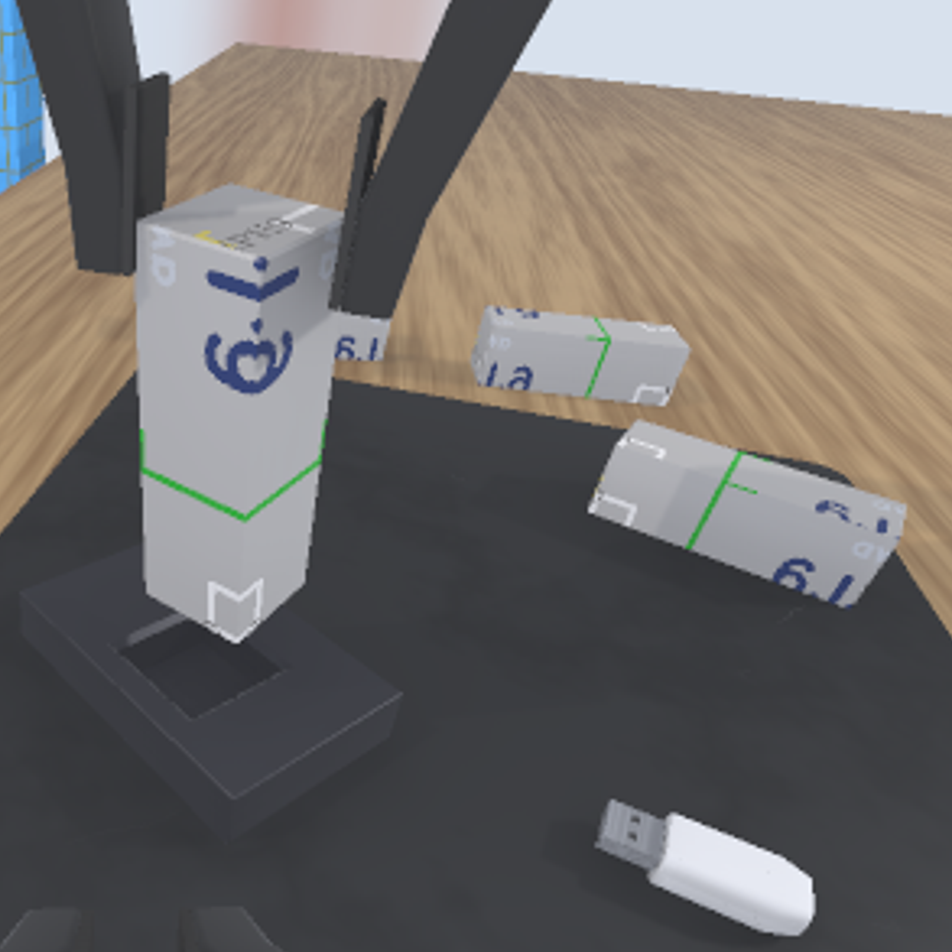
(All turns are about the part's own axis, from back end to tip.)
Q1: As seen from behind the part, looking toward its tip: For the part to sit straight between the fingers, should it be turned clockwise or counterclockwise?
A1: Counterclockwise
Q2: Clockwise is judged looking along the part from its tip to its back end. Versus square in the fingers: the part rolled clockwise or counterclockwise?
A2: Counterclockwise
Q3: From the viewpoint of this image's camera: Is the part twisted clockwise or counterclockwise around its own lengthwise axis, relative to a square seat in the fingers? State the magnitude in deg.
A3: 23° clockwise
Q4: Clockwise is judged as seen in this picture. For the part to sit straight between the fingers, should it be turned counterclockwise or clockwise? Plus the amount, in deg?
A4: 23° counterclockwise
